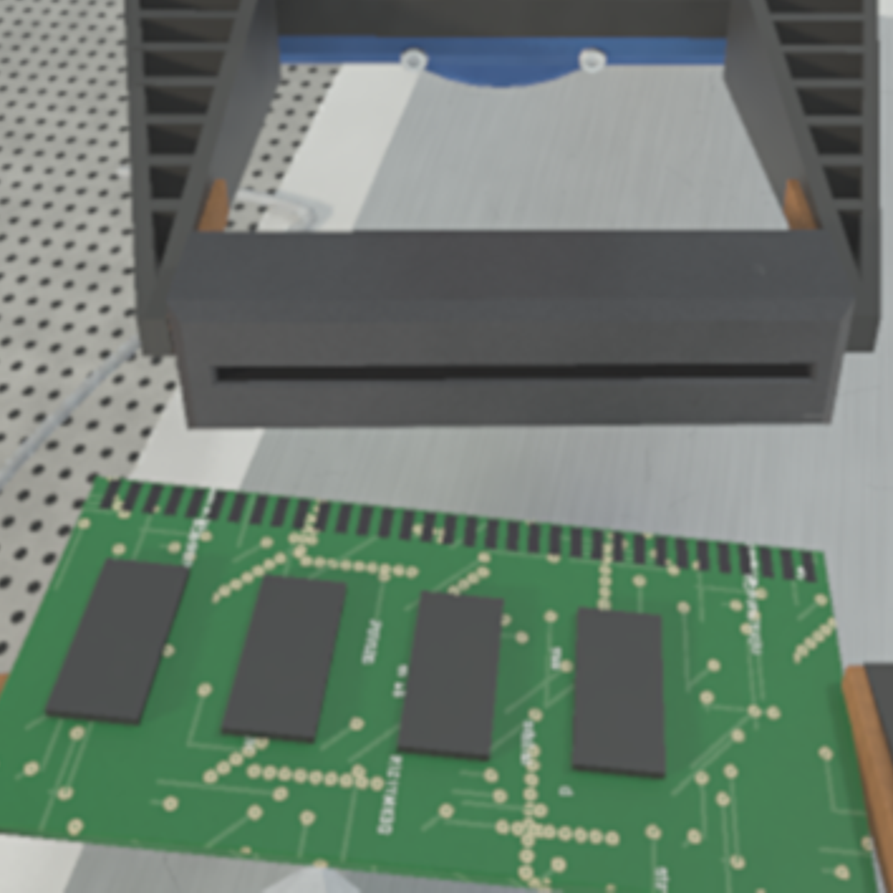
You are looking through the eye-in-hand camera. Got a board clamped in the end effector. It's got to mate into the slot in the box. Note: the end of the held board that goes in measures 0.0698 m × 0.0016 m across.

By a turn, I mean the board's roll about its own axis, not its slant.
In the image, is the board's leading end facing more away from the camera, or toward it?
Away

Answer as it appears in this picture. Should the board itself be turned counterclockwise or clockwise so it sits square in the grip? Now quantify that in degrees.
Counterclockwise, 3°
